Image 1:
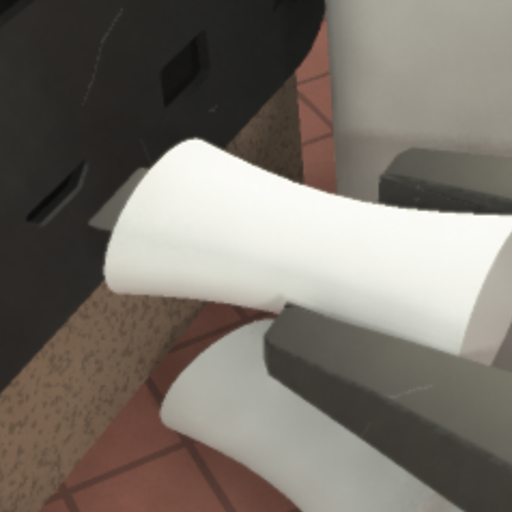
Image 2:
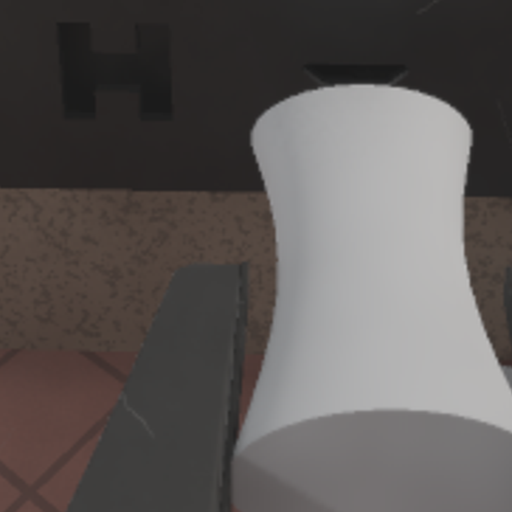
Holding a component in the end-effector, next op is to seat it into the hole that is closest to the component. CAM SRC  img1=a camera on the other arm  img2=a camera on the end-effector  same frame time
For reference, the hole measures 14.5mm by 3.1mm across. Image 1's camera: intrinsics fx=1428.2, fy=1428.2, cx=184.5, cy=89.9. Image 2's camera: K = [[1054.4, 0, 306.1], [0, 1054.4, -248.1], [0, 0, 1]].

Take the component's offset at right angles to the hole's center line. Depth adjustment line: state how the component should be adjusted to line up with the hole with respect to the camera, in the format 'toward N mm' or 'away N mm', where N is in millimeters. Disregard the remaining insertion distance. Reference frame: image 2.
away 1.8 mm
